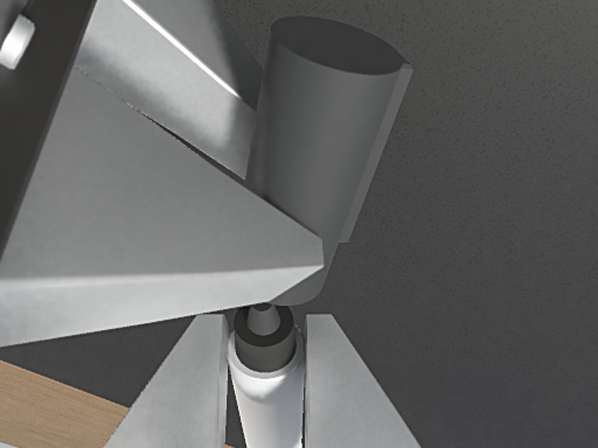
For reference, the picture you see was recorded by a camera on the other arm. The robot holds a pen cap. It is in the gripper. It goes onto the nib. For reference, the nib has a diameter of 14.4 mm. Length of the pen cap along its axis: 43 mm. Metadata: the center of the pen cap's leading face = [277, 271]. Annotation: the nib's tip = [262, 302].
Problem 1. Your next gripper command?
Swing the pen cap's rear end 13 degrees left and 9 degrees towards the camera, pivoting on its leading end. Shift the pen cap 3.5 mm left and 2.5 mm towards the camera. Then slide it straight on.
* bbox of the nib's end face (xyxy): [251, 294, 272, 311]
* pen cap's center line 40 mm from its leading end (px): [331, 67]
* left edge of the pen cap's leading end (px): [230, 266]
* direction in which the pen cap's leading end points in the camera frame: [-0.21, 0.67, 0.71]
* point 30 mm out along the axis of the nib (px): [252, 193]
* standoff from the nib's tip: 6.7 mm
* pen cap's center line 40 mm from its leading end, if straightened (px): [270, 84]
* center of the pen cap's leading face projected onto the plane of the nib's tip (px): [278, 291]
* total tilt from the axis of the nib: 15 degrees
